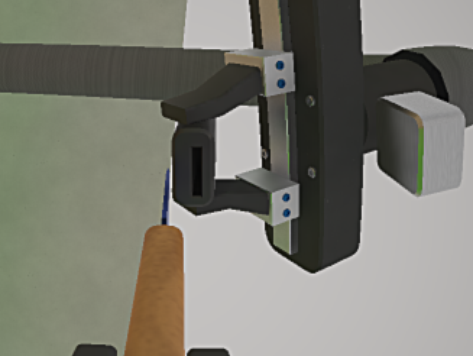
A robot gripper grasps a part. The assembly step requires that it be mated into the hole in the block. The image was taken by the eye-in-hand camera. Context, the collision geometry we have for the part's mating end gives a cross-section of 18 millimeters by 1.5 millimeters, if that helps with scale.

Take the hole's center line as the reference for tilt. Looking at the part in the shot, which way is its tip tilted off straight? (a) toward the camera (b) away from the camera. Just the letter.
b
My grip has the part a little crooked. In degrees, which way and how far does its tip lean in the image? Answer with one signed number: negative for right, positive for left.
4°
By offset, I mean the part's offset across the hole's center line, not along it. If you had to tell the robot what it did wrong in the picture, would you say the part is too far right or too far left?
I'd say it's too far left.
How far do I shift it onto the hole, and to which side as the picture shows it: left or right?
9.2 mm to the right
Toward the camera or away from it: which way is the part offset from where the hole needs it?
Away
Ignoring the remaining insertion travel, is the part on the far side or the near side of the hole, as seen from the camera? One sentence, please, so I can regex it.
It is on the far side.
